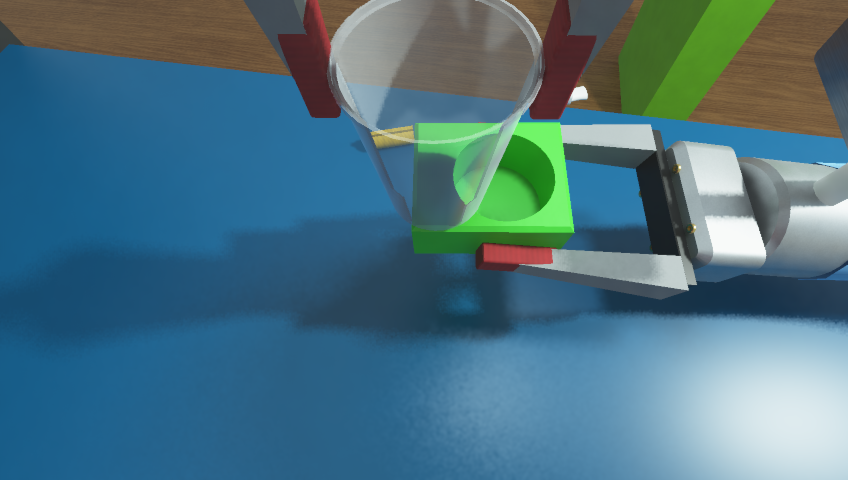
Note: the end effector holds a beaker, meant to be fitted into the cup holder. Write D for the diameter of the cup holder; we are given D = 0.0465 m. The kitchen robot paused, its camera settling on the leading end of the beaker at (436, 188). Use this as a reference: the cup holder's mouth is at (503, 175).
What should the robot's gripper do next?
Tilt the beaker's tail end 2° nearer to the camera, pivoting on its leading end. Shift the beaker 29.0 mm to the right and 13.5 mm further from the camera. Then guide it straight in.
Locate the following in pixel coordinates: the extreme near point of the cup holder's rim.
(498, 220)
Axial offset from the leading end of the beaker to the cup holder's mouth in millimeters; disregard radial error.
2.5 mm
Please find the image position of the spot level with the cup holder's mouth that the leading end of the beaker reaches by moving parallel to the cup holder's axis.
(436, 191)
